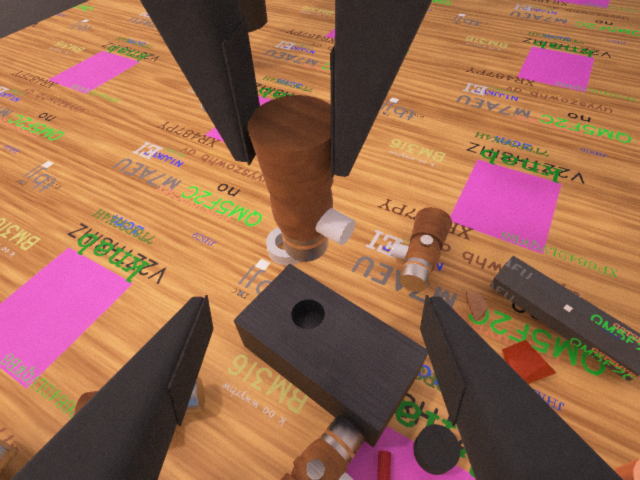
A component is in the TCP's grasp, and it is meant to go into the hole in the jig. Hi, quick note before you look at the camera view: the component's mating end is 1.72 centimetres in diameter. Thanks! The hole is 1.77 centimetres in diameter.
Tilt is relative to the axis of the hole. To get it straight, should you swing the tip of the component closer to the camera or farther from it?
closer
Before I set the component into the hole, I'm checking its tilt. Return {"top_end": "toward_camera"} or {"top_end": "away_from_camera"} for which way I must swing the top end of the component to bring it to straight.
{"top_end": "away_from_camera"}
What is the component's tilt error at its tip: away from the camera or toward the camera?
The tip is off by 2.3° away from the camera.
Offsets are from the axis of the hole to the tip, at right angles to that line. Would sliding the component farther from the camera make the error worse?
No
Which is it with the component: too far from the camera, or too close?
Too close to the camera, 5.3 mm.
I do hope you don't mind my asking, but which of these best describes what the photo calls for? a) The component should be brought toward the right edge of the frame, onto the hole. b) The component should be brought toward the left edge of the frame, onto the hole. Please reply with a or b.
b
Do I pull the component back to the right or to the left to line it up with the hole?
left
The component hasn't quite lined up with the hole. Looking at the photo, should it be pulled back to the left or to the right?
It should be pulled back to the left.
